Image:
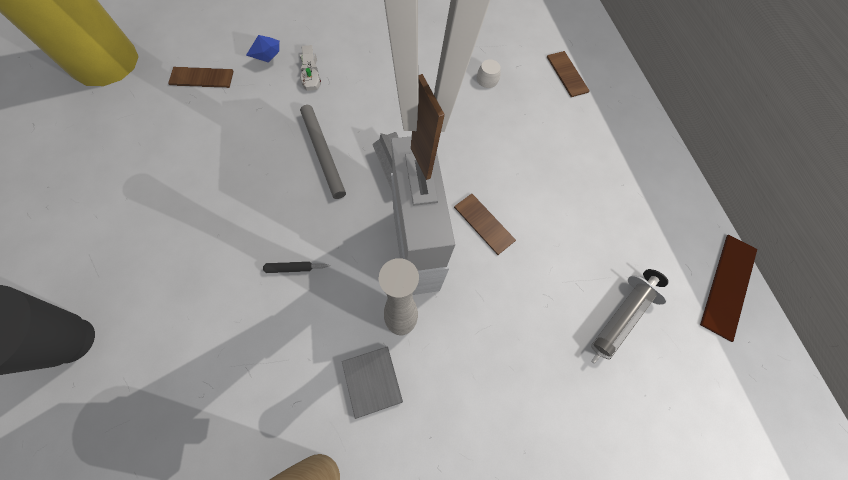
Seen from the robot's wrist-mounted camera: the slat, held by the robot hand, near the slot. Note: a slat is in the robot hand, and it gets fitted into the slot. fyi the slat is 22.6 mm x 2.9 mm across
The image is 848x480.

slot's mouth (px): (421, 176)
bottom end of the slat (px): (420, 163)
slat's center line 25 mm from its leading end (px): (423, 140)
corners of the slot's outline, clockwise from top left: (414, 159), (422, 159), (428, 194), (420, 195)
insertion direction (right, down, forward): [-0.05, 0.35, 0.93]
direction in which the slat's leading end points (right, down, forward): [-0.08, 0.29, 0.95]
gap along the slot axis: 0.0058 m
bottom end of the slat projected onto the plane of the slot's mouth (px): (420, 168)
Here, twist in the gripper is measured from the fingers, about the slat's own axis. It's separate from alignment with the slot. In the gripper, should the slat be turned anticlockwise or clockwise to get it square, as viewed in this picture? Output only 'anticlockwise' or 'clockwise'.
clockwise
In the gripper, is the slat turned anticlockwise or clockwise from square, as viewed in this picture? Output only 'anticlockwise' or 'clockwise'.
anticlockwise
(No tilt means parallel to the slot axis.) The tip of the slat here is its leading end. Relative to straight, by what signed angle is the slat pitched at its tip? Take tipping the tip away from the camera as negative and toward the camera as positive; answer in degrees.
-4°
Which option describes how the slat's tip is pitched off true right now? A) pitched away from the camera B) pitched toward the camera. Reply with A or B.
A
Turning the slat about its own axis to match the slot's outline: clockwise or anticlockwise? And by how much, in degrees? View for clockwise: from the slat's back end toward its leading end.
clockwise, 16°
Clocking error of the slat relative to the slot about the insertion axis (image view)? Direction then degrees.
CCW 16 deg
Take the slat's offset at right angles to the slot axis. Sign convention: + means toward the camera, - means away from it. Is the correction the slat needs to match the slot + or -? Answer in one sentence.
The correction is +.
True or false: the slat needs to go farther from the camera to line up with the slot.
False
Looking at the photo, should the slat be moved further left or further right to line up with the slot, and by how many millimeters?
Further right, 1.1 mm
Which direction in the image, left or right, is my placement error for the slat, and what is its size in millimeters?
Left, 1.1 mm
